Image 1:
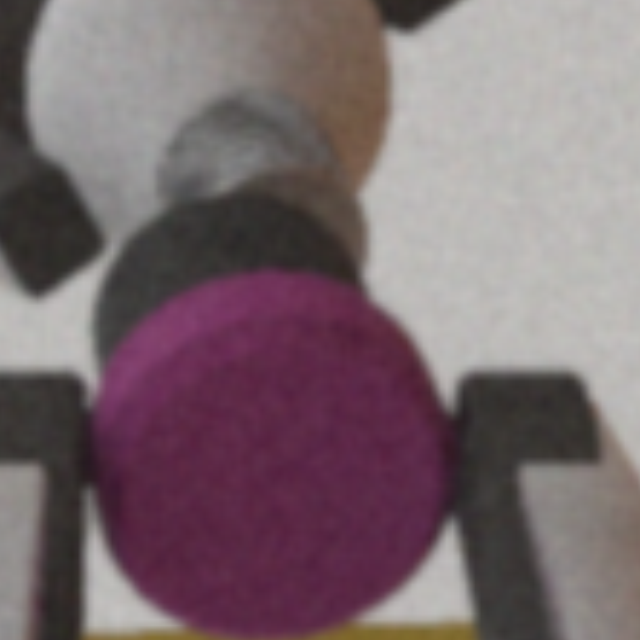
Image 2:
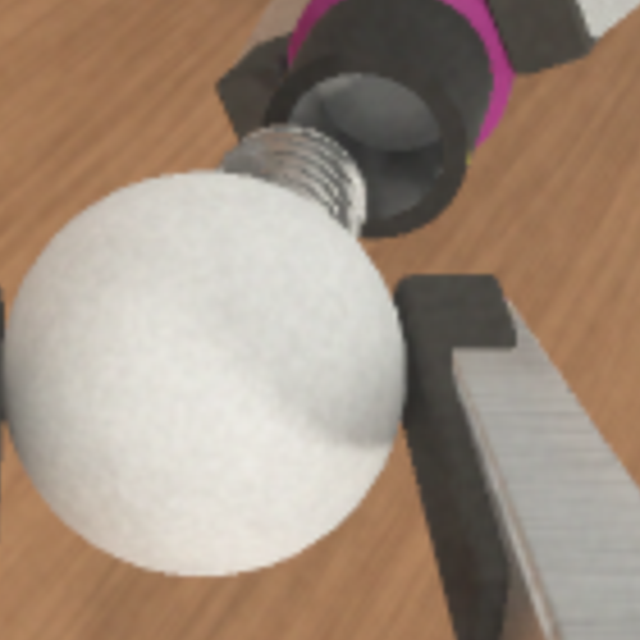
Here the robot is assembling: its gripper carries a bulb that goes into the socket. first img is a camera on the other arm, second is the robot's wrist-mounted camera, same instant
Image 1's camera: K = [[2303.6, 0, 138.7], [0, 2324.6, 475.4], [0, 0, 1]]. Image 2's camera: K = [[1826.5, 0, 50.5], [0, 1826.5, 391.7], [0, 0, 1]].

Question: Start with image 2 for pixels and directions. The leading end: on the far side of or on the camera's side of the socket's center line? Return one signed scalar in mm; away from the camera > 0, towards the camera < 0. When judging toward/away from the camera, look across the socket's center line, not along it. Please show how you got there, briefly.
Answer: Image 2: leading end at [291, 193], socket at [363, 147]
Image 1: leading end at [278, 253], socket at [230, 324]
Let g be the gap along the axis, d the offset away from image 2's camera, and s the offset to the right in image 2
s ≈ -4.1 mm
In image 2 it looks 6.2 mm out along the axis: 0.48 g + 0.88 d + 0.02 s = 6.2
In image 1 it looks 3.8 mm out along the axis: 0.44 g - 0.77 d - 0.46 s = 3.8
Solving: g = 8.6 mm, d = 2.4 mm
Answer: 2.4

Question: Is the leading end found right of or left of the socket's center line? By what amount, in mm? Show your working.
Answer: Leading end at [291, 193], socket at [363, 147]
Gap along the axis ≈ 8.6 mm
Pushed straight in, it lands at [312, 150]
Its miss has a component of 44.6 px left
Scale that way ≈ 10.91 px/mm
Offset = 44.6 / 10.91 = 4.1 mm
Answer: Left, 4.1 mm

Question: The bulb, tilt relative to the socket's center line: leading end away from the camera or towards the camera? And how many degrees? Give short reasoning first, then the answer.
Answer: Leading end at [291, 193]
30 mm back along its center line: [206, 362]
If it were straight, that would be at [199, 377]
The difference has a component of 15.7 px towards the camera
At about 10.49 px/mm, that's 15.7 / 10.49 = 1.5 mm
Its tail end leans asin(1.5 / 30) = 3° that way, so its leading end points away from the camera
Answer: Away, 3°

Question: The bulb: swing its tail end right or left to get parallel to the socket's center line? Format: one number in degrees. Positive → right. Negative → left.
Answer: 0
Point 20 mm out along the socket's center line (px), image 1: [196, 212]
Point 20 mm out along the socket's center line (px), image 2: [314, 255]
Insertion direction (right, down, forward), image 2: [0.33, -0.55, 0.77]
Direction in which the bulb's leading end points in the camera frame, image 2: [0.32, -0.51, 0.80]
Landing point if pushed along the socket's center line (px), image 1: [297, 303]

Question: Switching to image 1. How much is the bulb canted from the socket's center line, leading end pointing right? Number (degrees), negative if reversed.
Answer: 1
